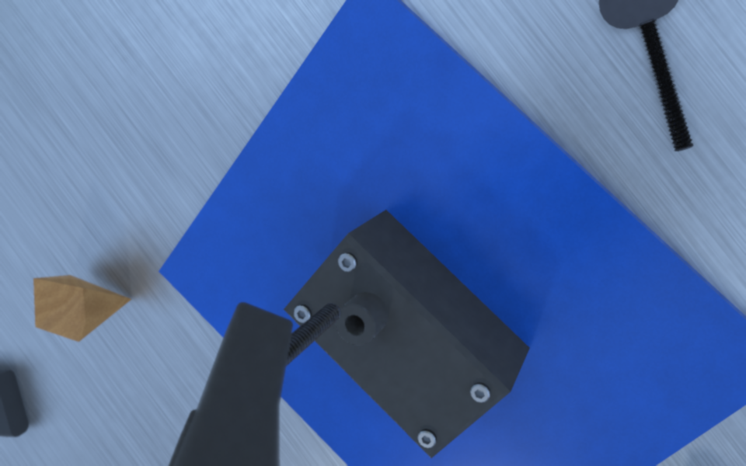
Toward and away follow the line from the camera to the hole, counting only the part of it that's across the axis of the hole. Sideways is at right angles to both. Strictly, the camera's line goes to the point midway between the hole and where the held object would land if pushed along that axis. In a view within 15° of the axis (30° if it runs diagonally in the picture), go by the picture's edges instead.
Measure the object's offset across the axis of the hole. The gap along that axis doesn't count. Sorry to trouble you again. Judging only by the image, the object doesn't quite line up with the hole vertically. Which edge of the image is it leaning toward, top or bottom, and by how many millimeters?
Top, 6.4 mm
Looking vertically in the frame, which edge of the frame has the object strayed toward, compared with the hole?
The top edge
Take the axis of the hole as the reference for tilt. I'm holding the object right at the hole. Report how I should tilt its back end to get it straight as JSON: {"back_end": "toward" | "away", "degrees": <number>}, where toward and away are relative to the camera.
{"back_end": "toward", "degrees": 3}
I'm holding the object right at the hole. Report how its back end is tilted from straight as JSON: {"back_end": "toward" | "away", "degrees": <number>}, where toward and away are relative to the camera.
{"back_end": "away", "degrees": 3}
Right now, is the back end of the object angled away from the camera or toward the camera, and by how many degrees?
Away from the camera, 3 degrees
